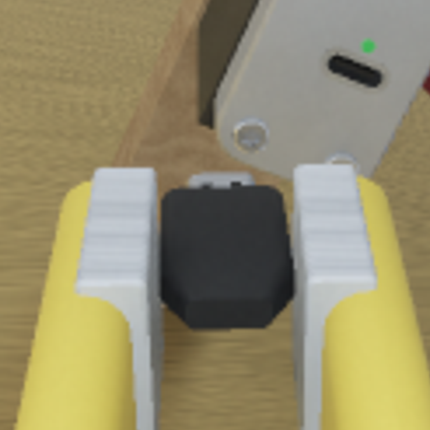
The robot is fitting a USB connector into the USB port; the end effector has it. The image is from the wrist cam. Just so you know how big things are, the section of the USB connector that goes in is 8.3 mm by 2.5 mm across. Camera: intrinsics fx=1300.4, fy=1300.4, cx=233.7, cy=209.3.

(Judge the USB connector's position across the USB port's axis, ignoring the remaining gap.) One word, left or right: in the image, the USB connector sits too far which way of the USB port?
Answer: left
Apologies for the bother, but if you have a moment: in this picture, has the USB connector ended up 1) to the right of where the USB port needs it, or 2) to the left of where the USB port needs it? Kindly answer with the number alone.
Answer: 2
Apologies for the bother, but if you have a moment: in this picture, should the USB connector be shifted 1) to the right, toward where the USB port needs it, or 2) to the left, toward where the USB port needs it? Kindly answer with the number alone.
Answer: 1
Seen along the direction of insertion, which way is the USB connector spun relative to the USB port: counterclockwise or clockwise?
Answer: It's spun counterclockwise.
